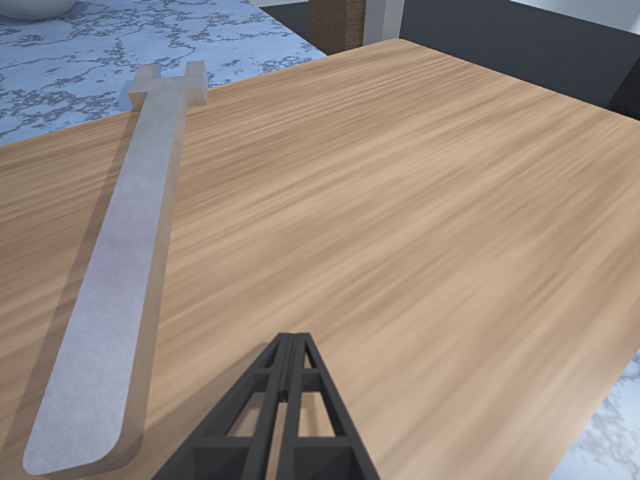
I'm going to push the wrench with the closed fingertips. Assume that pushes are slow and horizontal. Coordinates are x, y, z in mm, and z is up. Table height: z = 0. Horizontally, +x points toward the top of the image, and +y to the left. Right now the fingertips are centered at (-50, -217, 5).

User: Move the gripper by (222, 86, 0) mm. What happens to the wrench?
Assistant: It slides along with almost no turn.

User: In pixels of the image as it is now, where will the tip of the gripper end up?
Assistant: (205, 85)
